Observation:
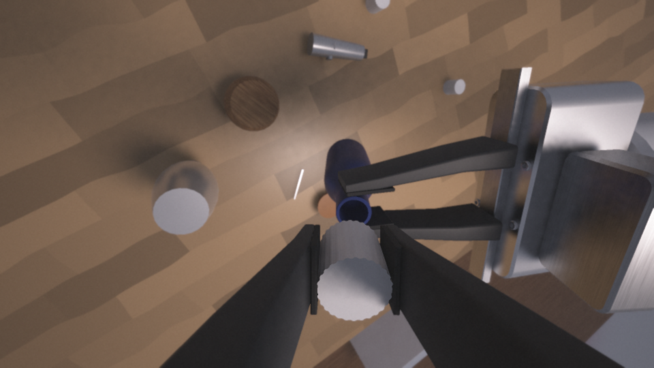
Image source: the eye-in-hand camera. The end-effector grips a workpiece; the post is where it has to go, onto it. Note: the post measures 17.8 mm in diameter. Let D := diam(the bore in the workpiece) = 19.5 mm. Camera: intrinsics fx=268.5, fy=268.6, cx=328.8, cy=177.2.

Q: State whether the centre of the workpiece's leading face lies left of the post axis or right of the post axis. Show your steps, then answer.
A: Leading end at (349, 247), post at (353, 213)
Gap along the axis ≈ 28.2 mm
Pushed straight on, it lands at (346, 213)
Its miss has a component of 6.7 px left
Scale that way ≈ 2.03 px/mm
Offset = 6.7 / 2.03 = 3.3 mm
Answer: left

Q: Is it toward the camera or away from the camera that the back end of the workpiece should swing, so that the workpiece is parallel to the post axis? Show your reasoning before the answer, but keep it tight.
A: Leading end at (349, 247)
20 mm back along its center line: (353, 280)
If it were straight, that would be at (352, 283)
The difference has a component of 2.7 px toward the camera
At about 2.46 px/mm, that's 2.7 / 2.46 = 1.1 mm
Its back end leans asin(1.1 / 20) = 3° that way, so its leading end points away from the camera
Answer: away

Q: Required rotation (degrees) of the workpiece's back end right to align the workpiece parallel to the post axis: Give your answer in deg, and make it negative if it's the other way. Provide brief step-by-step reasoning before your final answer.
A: Leading end at (349, 247)
20 mm back along its center line: (353, 280)
If it were straight, that would be at (352, 283)
The difference has a component of 1.7 px right
At about 3.07 px/mm, that's 1.7 / 3.07 = 0.6 mm
Its back end leans asin(0.6 / 20) = 2° that way, so its leading end points left
Answer: -2

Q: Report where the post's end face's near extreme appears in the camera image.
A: (352, 196)

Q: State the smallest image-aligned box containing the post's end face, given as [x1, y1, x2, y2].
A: [335, 196, 371, 228]

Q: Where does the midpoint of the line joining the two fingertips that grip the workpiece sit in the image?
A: (349, 251)

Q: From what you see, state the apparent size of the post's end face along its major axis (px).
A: 36

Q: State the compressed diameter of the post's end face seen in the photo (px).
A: 32

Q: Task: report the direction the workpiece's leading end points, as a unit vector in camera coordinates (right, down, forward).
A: [0.01, -0.30, 0.96]

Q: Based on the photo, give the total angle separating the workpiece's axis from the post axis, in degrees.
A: 3
